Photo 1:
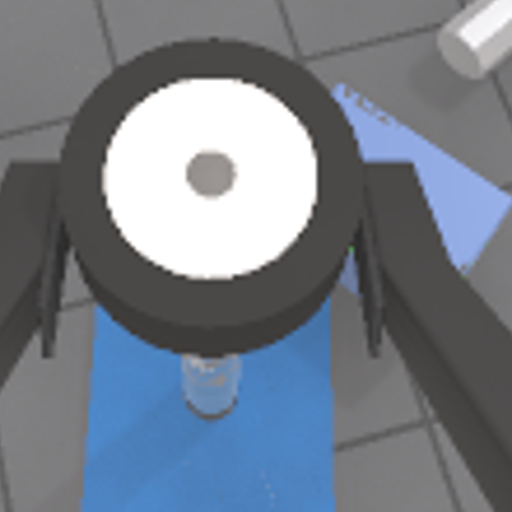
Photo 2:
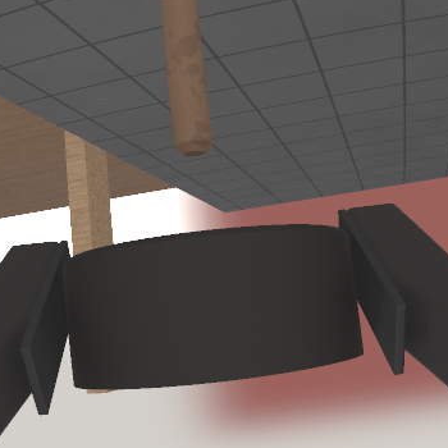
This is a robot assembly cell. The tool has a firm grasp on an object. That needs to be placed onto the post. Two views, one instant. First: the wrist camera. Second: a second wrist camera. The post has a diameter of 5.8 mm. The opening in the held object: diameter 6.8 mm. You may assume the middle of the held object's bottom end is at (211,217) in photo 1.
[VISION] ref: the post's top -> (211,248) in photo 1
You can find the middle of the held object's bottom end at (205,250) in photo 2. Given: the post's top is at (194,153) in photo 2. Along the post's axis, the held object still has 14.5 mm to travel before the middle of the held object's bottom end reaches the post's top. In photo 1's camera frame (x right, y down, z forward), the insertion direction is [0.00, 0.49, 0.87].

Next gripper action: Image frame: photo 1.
It's lined up and straight, so guide it straight on.
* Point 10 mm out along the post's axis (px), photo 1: (211,227)
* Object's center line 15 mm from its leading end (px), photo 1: (211,180)
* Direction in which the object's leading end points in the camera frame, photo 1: [0.00, 0.49, 0.87]
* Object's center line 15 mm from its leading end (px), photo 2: (217,353)
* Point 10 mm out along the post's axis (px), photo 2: (201,219)
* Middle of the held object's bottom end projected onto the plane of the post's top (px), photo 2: (194,153)
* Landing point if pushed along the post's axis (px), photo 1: (211,248)
